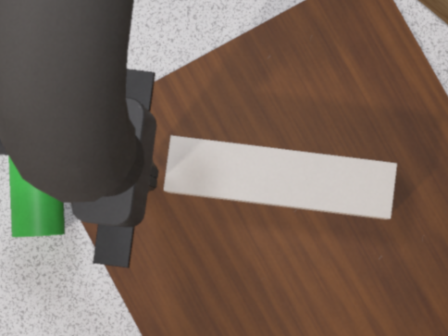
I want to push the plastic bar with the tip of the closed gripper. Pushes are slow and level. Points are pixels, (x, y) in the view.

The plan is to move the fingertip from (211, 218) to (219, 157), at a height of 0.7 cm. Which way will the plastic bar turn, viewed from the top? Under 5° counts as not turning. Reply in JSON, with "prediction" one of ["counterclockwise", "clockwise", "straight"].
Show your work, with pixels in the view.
In the view, it goes mostly up.
The center of mass is at (280, 178).
The push's line passes left of the center of mass.
Pushing up, left of the center of mass, turns it clockwise.
Answer: {"prediction": "clockwise"}
